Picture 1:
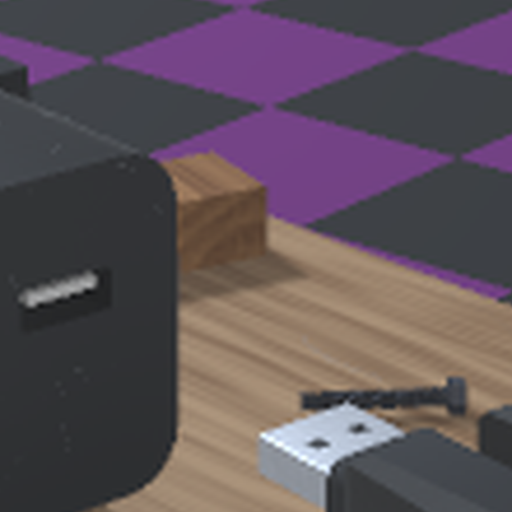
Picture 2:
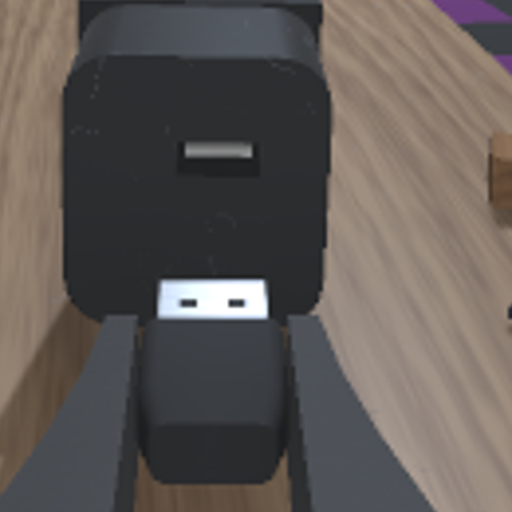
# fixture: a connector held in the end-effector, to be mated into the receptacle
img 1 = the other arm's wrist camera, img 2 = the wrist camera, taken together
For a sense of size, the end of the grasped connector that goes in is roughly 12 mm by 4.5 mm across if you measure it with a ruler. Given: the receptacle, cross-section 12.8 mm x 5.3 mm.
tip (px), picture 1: [302, 437]
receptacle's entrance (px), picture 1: [66, 300]
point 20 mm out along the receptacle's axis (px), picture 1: [172, 355]
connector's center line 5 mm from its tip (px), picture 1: [333, 454]
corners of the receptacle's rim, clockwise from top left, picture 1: [19, 292], [111, 265], [112, 308], [20, 335]
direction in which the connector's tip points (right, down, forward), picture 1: [-0.56, -0.37, 0.74]
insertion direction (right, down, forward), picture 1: [-0.56, -0.37, 0.74]
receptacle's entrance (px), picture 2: [218, 159]
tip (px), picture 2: [212, 298]
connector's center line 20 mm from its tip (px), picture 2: [212, 387]
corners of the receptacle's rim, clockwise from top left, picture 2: [174, 141], [263, 143], [261, 177], [174, 175]
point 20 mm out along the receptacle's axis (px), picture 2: [219, 212]
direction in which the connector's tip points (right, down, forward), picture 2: [0.00, -0.26, 0.97]
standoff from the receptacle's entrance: 43.5 mm
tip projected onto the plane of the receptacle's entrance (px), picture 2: [212, 164]
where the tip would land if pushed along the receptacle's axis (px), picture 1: [60, 308]
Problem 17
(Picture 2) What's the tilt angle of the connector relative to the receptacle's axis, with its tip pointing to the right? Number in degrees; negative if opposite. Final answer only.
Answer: 0
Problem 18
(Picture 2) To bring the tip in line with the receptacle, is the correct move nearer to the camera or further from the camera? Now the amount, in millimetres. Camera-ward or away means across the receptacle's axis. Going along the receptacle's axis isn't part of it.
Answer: nearer, 0.8 mm
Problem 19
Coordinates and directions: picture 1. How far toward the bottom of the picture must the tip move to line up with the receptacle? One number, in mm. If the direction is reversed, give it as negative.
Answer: -1.2
